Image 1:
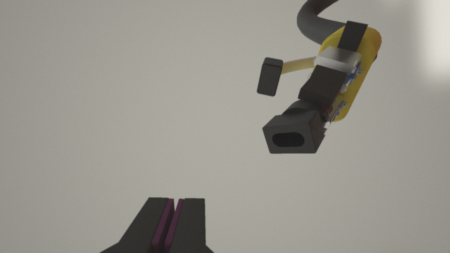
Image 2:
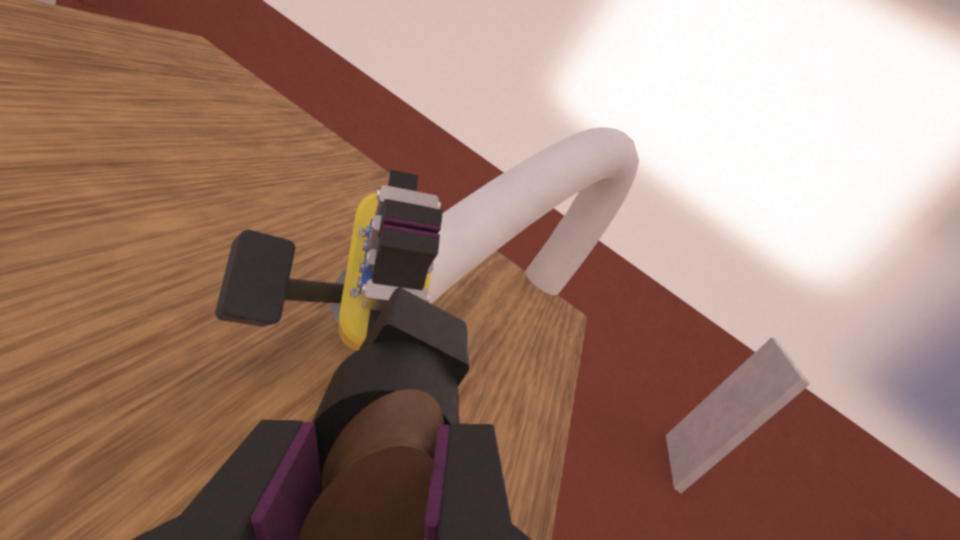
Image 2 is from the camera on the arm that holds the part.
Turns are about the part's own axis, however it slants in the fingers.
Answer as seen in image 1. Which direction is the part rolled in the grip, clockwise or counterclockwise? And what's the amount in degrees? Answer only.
counterclockwise, 31°

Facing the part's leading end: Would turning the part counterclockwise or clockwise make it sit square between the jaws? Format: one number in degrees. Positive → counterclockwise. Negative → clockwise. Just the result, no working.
-31

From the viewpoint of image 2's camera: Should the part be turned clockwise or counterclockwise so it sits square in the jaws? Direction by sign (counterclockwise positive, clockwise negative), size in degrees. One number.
31

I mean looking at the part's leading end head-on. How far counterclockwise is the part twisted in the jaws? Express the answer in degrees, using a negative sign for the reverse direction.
31

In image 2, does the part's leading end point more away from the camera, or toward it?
away
